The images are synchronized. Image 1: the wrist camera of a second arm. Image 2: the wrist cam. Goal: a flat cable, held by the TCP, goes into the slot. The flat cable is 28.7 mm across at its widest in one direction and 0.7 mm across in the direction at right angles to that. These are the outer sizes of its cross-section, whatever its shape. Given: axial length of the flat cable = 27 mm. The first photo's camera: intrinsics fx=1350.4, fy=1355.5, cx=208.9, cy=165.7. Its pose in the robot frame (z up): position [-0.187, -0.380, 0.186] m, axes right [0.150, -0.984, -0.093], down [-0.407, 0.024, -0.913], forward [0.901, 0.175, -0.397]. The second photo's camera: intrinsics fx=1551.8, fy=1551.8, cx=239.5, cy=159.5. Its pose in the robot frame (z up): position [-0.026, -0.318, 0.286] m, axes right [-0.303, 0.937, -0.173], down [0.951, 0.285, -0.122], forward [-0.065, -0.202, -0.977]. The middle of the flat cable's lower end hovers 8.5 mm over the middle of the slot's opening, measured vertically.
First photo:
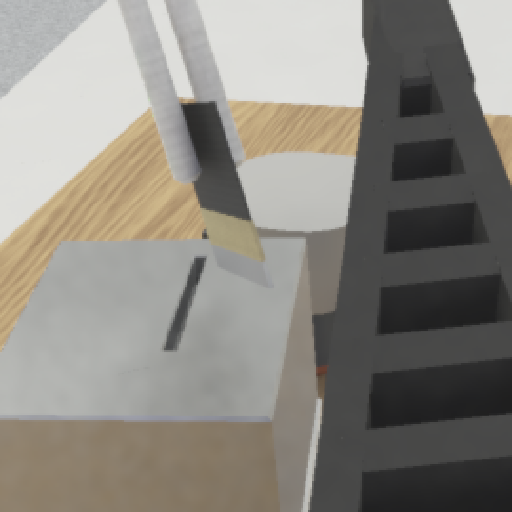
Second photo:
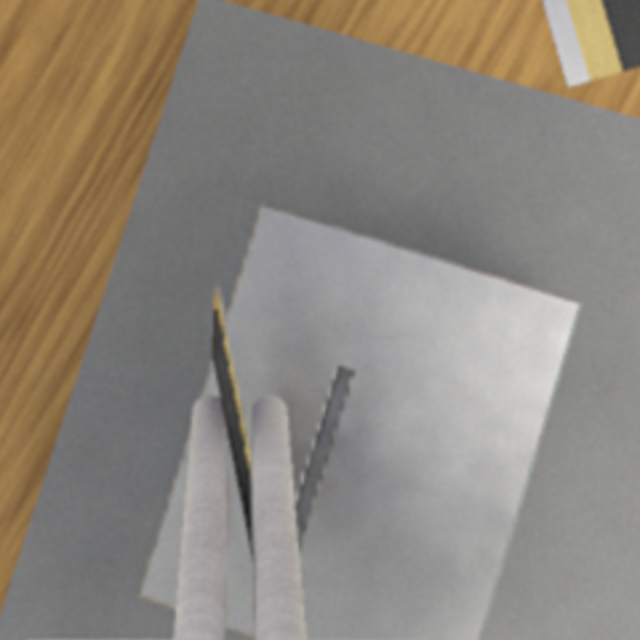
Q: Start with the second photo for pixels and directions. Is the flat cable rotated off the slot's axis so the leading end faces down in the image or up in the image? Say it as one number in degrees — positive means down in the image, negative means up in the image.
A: -18

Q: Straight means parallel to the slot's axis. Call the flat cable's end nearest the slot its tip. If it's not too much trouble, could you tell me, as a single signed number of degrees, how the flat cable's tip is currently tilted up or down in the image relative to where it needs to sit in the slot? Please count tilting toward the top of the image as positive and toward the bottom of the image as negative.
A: +18°

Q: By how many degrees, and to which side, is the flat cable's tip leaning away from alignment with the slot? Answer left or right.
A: 9 degrees, left

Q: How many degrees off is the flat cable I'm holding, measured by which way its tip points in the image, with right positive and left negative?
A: -9°

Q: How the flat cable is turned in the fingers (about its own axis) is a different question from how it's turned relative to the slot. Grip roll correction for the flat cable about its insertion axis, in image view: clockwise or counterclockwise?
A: clockwise

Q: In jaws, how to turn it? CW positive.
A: +11°

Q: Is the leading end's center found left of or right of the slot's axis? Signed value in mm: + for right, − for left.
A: -8

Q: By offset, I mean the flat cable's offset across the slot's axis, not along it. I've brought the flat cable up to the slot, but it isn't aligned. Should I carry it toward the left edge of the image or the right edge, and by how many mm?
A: The right edge, 8 mm

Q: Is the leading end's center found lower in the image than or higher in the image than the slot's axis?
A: higher

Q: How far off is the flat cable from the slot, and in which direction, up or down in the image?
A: 11 mm up

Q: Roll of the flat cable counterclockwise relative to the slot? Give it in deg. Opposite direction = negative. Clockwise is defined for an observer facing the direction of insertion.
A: +27
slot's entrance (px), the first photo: x=185, y=299
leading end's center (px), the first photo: x=244, y=276
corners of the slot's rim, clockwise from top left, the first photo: x=194, y=255, x=206, y=255, x=175, y=349, x=162, y=349
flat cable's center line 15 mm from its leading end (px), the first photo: x=214, y=181
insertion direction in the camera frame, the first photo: [0.09, 0.91, 0.40]
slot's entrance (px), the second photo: x=311, y=479
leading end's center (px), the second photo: x=238, y=394
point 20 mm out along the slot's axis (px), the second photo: x=289, y=493
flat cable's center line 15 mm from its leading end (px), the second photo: x=238, y=437
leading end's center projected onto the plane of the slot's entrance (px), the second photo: x=249, y=392
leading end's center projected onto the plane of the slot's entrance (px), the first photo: x=249, y=325

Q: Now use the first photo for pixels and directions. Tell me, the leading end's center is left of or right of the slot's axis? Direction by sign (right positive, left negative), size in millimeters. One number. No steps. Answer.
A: +9

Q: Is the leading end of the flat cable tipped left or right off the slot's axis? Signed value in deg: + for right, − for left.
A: +11

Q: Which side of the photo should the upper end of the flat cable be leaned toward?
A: The right.

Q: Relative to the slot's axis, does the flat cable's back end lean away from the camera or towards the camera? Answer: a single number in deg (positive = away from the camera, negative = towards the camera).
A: +17

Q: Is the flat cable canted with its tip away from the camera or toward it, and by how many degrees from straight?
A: Tip toward the camera, 17°
